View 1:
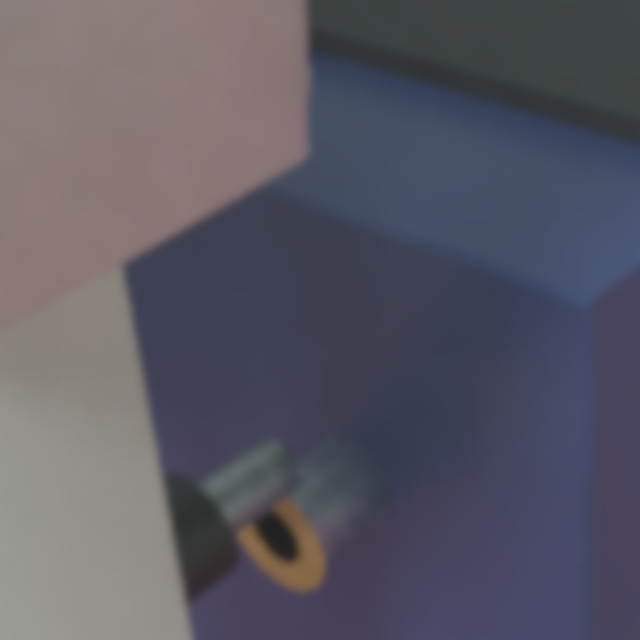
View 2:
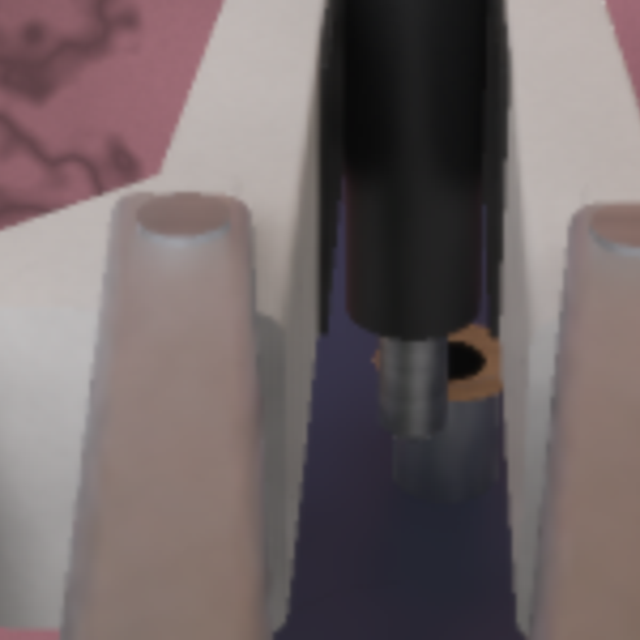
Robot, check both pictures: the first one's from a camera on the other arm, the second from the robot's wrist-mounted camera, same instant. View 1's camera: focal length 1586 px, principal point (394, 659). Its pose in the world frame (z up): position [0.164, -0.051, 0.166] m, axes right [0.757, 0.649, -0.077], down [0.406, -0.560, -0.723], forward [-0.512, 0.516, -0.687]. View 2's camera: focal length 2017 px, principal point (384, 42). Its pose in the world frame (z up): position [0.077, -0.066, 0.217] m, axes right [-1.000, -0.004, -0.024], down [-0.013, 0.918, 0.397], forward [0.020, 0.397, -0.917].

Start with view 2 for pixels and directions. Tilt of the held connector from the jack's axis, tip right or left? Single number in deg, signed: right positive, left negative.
1
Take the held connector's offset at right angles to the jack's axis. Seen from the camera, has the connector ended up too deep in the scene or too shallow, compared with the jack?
Too shallow
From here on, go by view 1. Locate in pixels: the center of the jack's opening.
(276, 535)
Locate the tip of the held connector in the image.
(283, 461)
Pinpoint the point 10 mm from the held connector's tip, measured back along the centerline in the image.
(202, 519)
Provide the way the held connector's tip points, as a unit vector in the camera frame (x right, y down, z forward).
[0.65, -0.56, 0.52]
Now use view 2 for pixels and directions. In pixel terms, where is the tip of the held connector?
(412, 426)
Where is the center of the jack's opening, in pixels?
(448, 360)
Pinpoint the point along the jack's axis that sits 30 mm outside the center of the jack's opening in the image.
(458, 25)
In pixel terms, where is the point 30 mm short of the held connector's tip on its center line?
(414, 76)
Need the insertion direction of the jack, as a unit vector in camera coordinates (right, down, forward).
[-0.01, 0.92, 0.40]
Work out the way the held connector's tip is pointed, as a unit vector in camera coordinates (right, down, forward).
[0.00, 0.92, 0.40]
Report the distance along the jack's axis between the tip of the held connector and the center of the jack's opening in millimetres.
0.2 mm
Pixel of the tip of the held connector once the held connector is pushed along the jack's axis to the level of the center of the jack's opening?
(412, 428)
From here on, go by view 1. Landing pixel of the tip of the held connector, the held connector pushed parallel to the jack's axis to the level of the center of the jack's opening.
(284, 460)
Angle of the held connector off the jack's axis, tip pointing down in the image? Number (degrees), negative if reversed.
0
